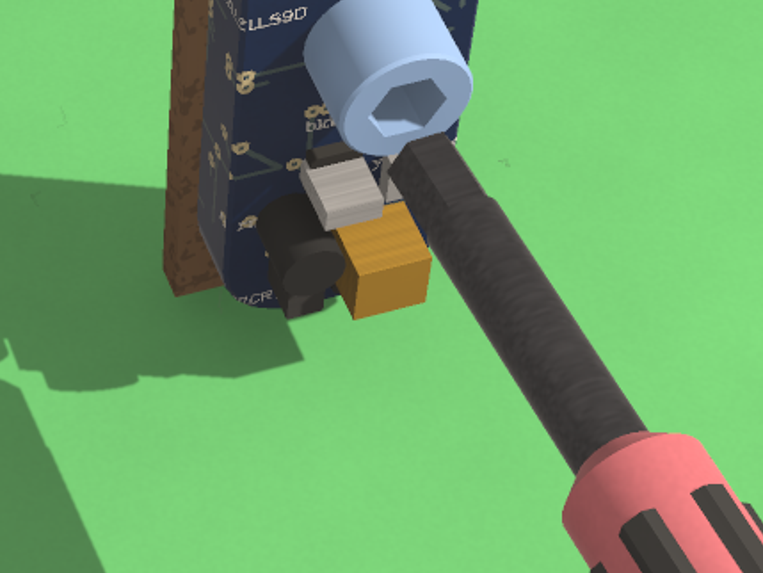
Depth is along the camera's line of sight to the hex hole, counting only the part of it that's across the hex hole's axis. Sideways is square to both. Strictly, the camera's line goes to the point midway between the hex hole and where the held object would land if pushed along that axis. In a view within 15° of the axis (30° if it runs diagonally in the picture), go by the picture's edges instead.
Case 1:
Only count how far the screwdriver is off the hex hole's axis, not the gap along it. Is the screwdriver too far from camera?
Yes
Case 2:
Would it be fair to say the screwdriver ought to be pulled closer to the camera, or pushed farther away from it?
pulled
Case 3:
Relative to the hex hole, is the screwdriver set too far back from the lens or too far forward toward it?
Too far back from the lens, 4.0 mm.
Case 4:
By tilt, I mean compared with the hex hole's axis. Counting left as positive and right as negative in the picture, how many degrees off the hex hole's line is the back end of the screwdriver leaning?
-4.3°
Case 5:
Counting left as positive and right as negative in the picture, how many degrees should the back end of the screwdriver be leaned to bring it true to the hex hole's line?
4.3°
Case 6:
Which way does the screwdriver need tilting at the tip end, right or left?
Right
